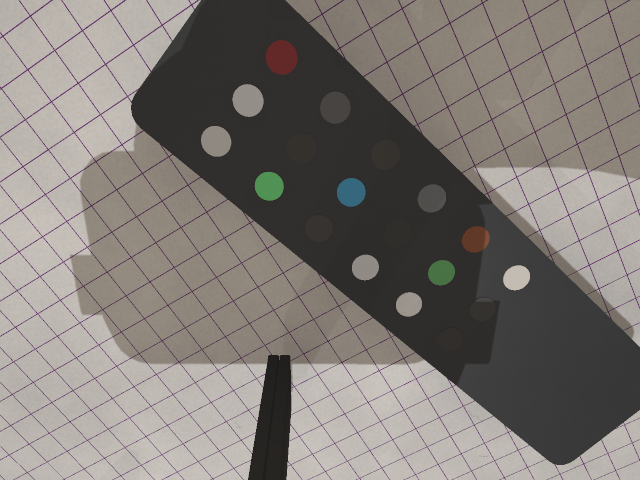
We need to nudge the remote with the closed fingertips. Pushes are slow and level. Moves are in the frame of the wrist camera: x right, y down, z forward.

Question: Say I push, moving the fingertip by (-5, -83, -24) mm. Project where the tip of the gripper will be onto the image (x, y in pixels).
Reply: (251, 88)

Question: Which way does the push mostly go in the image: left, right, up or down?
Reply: up

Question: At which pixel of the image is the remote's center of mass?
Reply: (421, 252)

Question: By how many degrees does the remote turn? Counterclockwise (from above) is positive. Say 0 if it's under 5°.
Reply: -18
